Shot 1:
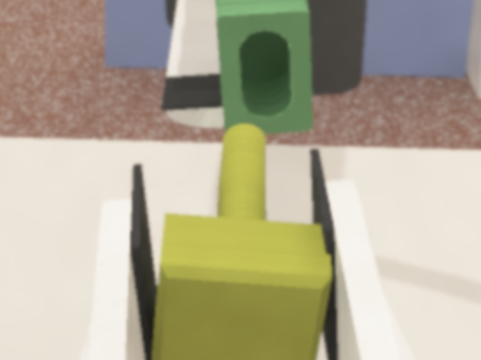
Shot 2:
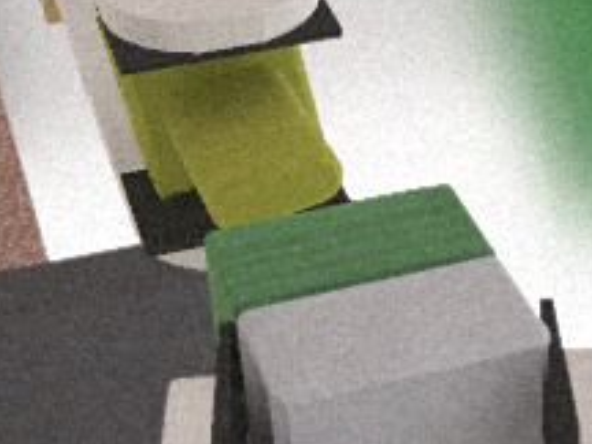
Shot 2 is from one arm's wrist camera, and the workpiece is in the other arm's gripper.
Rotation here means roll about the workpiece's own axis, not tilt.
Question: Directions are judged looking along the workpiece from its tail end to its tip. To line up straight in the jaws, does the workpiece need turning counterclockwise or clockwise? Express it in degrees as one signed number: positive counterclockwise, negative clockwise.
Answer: +9

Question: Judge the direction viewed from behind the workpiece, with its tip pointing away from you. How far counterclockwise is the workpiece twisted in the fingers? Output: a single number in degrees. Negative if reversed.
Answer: -9

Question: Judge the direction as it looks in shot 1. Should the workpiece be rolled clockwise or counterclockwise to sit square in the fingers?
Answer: counterclockwise
